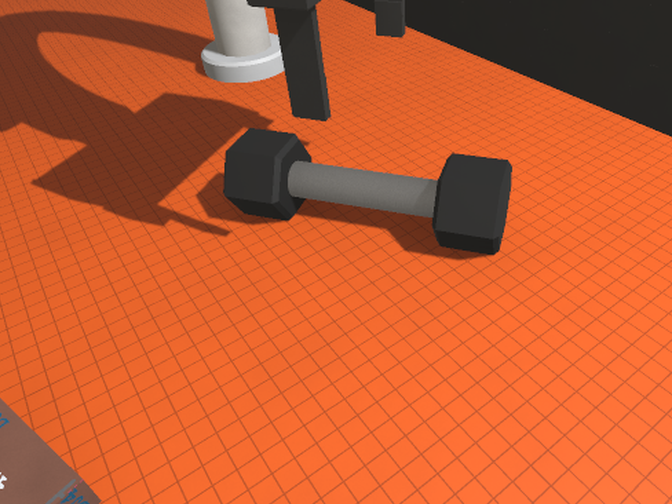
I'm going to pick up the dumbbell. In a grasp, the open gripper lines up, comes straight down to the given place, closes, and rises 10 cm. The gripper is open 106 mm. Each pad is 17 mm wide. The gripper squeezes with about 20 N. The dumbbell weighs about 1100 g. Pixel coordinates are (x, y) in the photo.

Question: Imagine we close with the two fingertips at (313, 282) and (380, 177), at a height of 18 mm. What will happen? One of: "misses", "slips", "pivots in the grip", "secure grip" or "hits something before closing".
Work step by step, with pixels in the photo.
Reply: Way in: clear.
The fingers overlap it by 19 mm from their tips.
Width at the pads: 23 mm
Once gripped, the pads press on it head-on.
Weight: about 1100 g
Center of mass: (366, 188), 1 mm horizontally from the middle of where it's gripped
The pads can hold that.
Answer: secure grip
